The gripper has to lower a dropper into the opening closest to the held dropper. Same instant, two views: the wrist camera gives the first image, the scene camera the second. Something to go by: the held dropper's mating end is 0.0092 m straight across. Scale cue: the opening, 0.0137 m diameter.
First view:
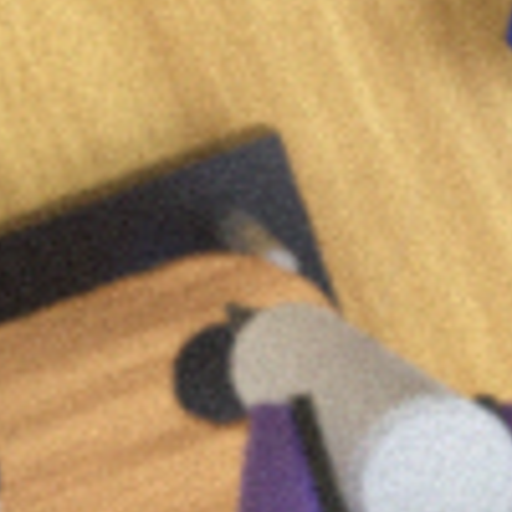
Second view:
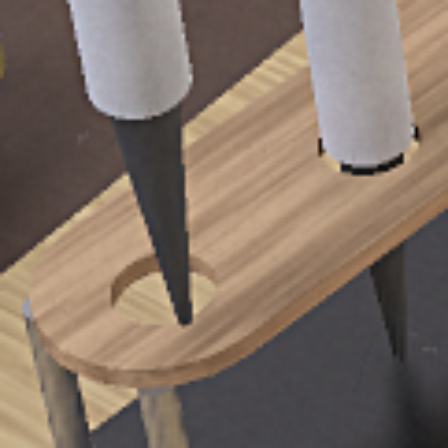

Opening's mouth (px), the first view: [226, 376]
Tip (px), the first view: [230, 309]
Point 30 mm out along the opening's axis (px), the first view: [266, 442]
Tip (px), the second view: [185, 320]
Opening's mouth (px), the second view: [163, 288]
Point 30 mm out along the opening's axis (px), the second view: [126, 107]
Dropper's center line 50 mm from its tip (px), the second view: [128, 24]
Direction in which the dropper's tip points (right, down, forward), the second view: [0.03, 0.71, 0.70]
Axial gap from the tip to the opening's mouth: 1 mm
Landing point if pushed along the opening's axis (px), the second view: [187, 328]
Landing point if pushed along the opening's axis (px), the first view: [229, 307]
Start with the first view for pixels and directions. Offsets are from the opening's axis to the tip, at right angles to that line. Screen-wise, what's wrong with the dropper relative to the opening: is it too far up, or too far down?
It's too far up on the screen.
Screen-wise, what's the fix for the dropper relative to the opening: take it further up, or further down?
Take it further down on the screen.
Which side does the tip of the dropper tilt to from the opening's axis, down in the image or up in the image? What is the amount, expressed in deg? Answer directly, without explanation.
Down, 4°
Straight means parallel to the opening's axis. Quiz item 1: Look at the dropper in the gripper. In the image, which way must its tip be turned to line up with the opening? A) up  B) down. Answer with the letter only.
A
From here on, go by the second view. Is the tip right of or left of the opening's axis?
Right
